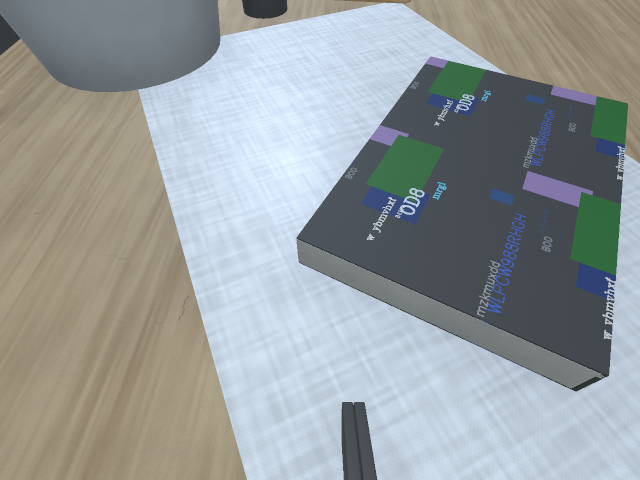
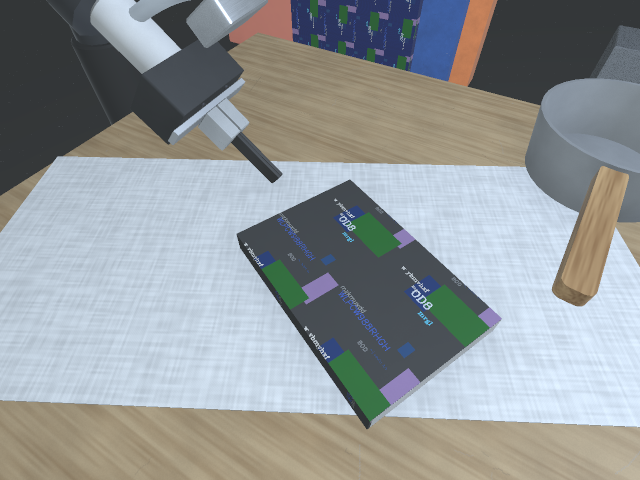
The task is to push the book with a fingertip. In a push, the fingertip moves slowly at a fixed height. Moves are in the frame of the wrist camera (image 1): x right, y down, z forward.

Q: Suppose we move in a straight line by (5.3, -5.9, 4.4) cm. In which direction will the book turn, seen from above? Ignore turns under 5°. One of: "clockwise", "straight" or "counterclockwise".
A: straight
